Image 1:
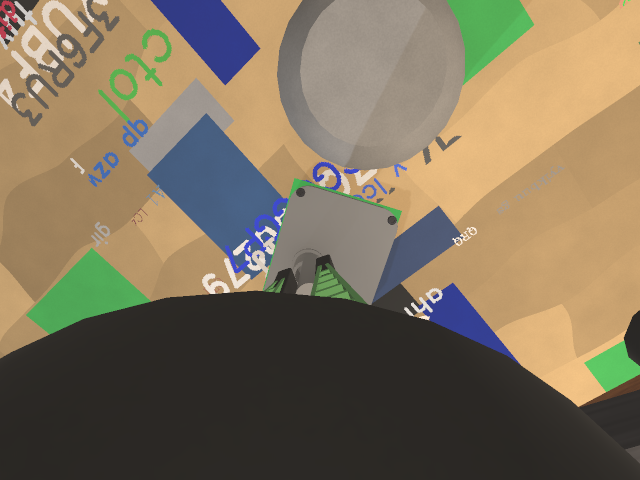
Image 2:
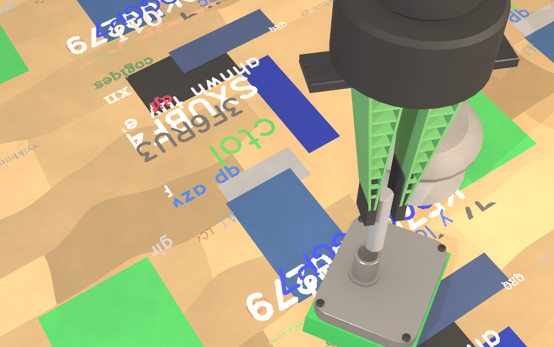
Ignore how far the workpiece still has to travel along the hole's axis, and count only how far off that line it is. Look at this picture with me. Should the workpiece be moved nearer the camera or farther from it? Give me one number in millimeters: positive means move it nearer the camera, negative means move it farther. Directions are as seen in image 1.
-7.4 mm
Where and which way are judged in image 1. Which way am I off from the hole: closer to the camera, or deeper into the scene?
Closer to the camera.
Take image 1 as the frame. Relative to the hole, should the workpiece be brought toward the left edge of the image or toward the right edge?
It should be brought toward the left edge.
